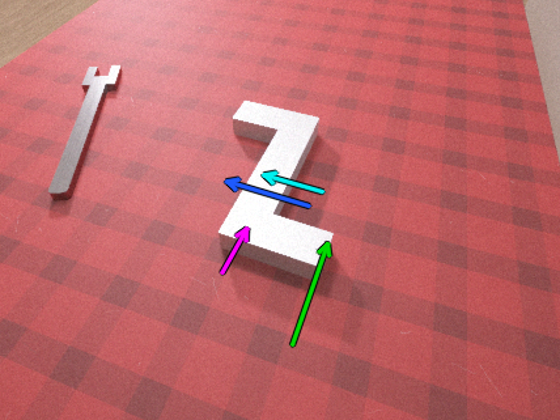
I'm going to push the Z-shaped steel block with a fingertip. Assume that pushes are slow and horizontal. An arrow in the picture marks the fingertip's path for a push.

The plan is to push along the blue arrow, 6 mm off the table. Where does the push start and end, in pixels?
From (308, 205) to (227, 181)

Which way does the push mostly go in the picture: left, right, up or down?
left

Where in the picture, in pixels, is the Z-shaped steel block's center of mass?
(275, 175)

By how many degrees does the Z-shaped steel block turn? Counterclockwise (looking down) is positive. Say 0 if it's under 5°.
-36
